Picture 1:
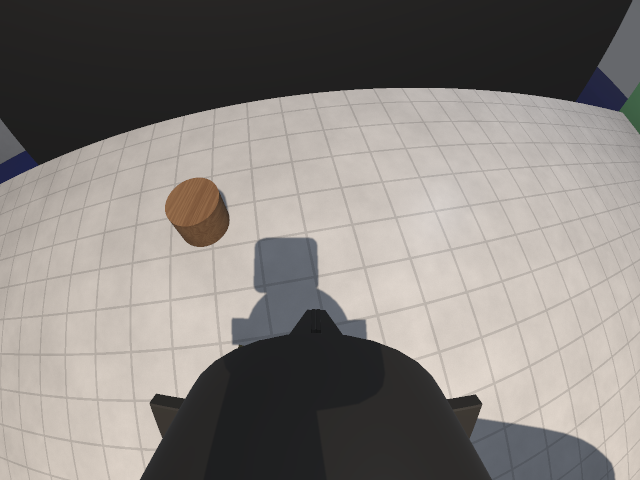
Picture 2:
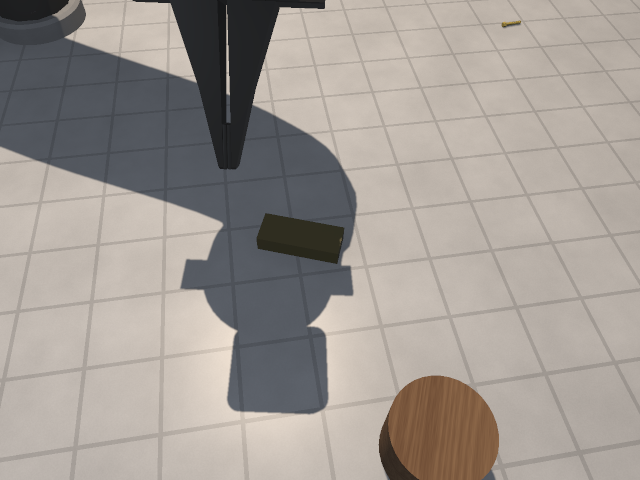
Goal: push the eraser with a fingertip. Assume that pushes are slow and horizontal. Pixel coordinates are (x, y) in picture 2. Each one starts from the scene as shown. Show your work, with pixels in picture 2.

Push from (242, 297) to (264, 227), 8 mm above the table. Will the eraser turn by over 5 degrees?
Center of mass: (300, 238)
Looking along the push, its line passes 27 mm left of the center of mass.
Pushing on the left turns it clockwise.
Answer: Yes.

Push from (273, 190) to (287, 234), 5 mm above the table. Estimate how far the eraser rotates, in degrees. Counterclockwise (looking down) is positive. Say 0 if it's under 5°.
Center of mass: (300, 238)
Looking along the push, its line passes 8 mm right of the center of mass.
Pushing on the right turns it counterclockwise.
Answer: 20

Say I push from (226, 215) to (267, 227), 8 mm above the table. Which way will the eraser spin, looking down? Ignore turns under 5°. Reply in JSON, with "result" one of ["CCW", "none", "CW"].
Center of mass: (300, 238)
The line of the push goes through the center of mass.
That leaves almost no lever to turn it.
Answer: {"result": "none"}

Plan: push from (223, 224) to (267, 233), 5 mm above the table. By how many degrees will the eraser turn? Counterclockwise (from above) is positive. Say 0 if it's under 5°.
Center of mass: (300, 238)
The line of the push goes through the center of mass.
That leaves almost no lever to turn it.
Answer: 0

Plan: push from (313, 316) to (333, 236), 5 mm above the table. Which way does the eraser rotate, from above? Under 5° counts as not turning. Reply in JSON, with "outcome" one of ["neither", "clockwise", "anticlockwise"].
Center of mass: (300, 238)
Looking along the push, its line passes 22 mm right of the center of mass.
Pushing on the right turns it counterclockwise.
Answer: {"outcome": "anticlockwise"}
